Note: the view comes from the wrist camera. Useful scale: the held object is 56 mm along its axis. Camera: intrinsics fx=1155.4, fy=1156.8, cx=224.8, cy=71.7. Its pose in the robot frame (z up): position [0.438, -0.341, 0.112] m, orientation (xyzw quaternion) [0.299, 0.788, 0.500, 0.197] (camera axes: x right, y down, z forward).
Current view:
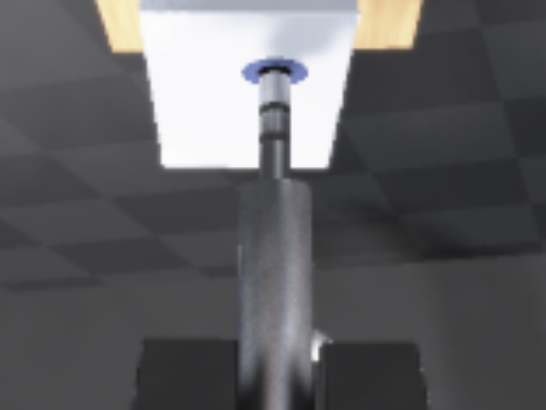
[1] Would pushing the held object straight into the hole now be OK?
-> Yes. It's lined up and straight, so push it straight in.

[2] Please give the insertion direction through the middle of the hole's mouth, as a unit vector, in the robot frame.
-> [0.00, 0.00, -1.00]

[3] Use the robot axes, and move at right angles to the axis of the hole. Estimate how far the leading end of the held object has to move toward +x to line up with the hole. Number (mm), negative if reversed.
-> -0.1

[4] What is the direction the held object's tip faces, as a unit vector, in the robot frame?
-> [0.00, 0.00, -1.00]

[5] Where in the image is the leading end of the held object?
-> x=274, y=74

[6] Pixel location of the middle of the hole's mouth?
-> x=274, y=72

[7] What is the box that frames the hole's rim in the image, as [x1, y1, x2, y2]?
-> [257, 65, 292, 79]

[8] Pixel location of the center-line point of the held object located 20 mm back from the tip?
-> x=275, y=243

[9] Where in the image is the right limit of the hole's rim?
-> x=292, y=72

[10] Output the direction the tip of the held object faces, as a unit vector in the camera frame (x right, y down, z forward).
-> [0.01, -0.91, 0.42]

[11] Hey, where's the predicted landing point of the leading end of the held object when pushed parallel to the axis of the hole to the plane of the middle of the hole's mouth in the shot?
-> x=274, y=73

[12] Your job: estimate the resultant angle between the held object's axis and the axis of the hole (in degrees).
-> 0 degrees
